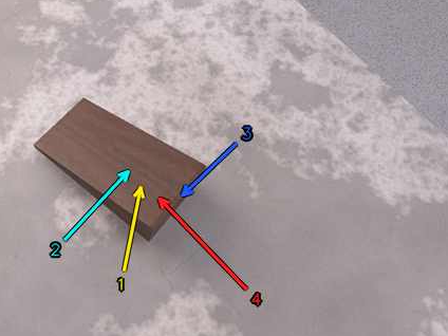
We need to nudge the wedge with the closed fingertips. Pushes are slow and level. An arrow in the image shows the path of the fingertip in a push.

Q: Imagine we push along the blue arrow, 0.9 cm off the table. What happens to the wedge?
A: It slides, and turns clockwise by about 15° (seen from above).
